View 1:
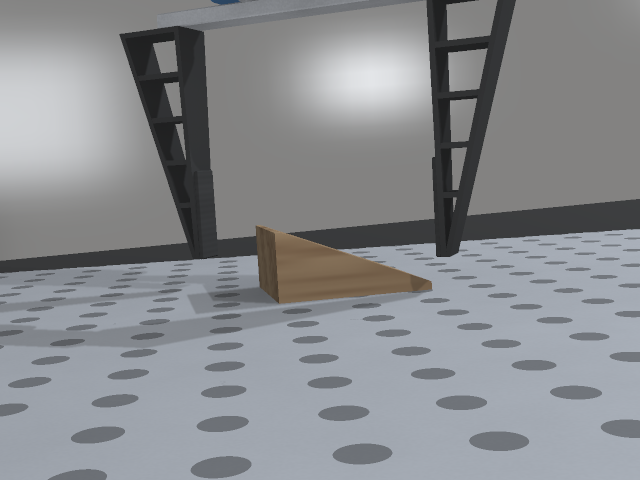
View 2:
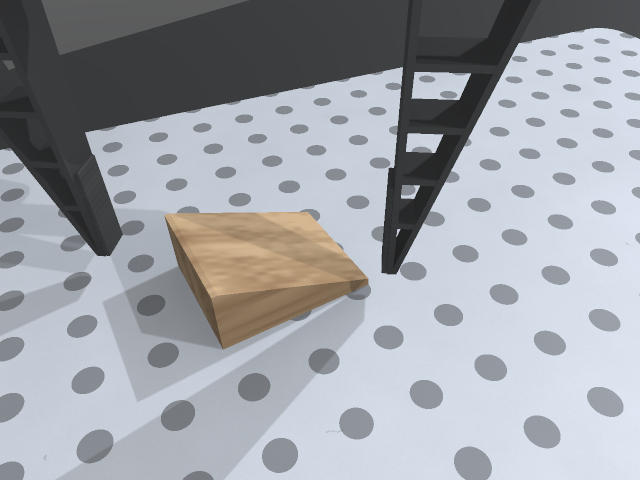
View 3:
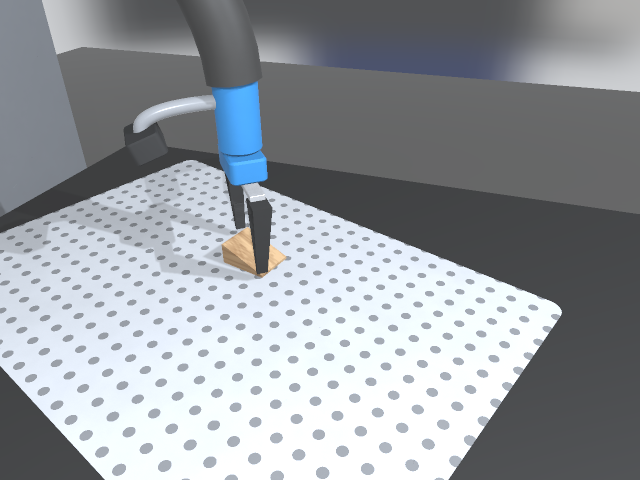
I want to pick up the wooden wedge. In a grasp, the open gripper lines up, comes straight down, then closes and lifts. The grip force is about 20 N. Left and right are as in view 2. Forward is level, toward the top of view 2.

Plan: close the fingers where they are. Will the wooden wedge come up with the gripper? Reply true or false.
false
